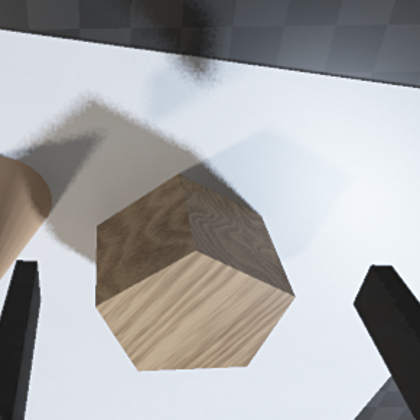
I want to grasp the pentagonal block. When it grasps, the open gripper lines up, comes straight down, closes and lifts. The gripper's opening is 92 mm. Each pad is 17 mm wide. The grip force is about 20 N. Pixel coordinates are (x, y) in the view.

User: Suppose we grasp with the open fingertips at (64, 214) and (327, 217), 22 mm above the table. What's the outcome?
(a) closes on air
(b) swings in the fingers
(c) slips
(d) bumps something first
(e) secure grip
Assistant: c
